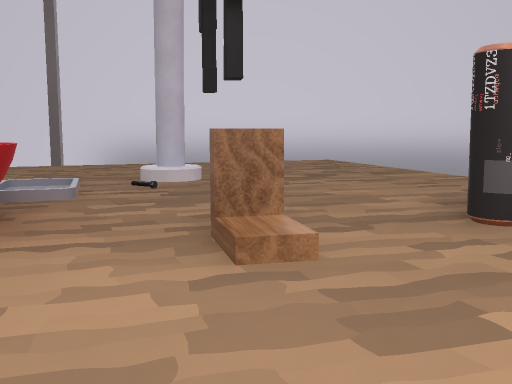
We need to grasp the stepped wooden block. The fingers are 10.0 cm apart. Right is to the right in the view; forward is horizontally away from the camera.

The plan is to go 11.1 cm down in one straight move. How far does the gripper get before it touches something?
About 8.6 cm
